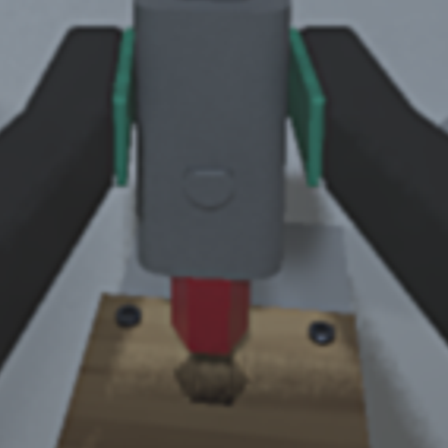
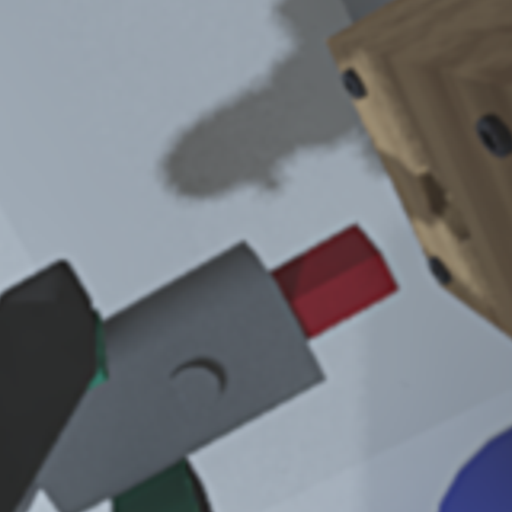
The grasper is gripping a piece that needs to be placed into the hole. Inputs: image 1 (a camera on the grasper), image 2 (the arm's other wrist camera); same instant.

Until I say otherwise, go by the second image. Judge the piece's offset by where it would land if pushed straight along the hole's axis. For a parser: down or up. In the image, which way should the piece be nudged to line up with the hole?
up
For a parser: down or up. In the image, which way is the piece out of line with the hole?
down
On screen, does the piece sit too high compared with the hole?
No
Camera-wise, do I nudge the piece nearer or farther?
farther
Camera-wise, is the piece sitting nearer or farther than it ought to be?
nearer
